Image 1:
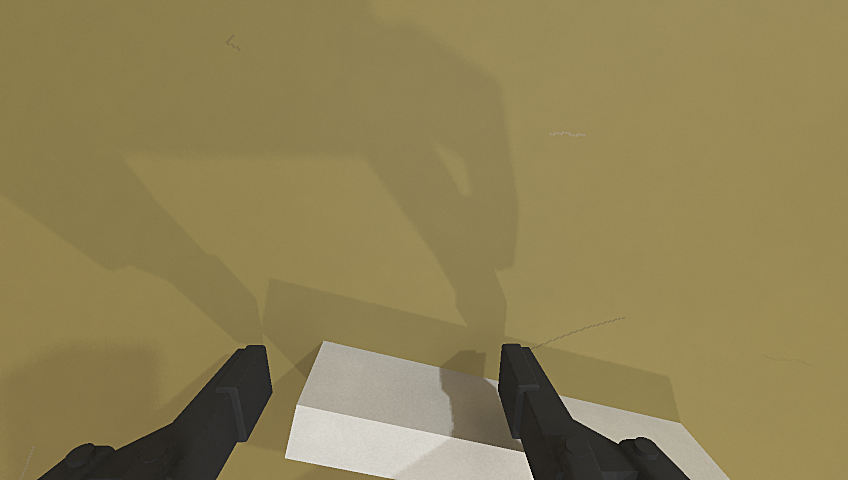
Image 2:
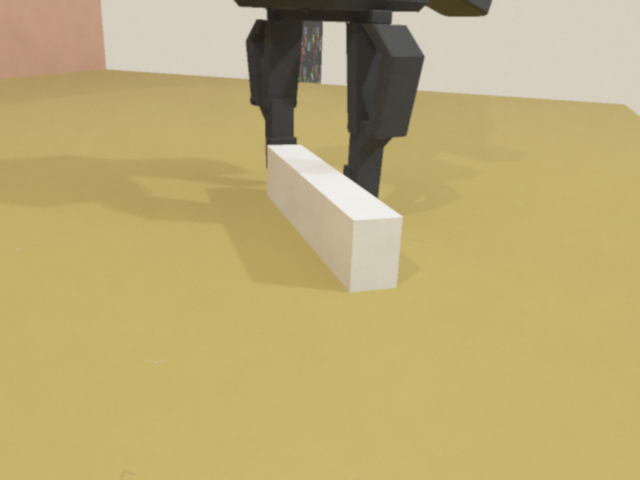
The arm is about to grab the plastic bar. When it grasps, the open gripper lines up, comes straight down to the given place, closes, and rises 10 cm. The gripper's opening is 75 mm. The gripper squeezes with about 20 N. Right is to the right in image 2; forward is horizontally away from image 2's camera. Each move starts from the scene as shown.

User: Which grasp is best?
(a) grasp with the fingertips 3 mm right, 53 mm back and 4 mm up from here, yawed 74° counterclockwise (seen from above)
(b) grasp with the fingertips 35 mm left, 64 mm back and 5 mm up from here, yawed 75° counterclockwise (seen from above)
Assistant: (a)

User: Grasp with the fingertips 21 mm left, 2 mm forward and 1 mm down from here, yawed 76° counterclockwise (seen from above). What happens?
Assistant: It's held firmly, and lifts cleanly.

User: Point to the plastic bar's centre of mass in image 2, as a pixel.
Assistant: [319, 203]
